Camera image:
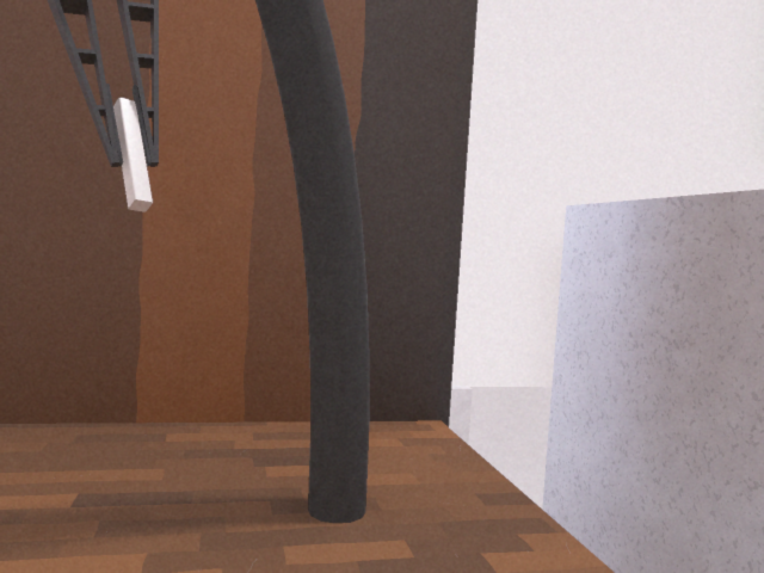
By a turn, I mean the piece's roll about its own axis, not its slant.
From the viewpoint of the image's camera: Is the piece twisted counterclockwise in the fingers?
no
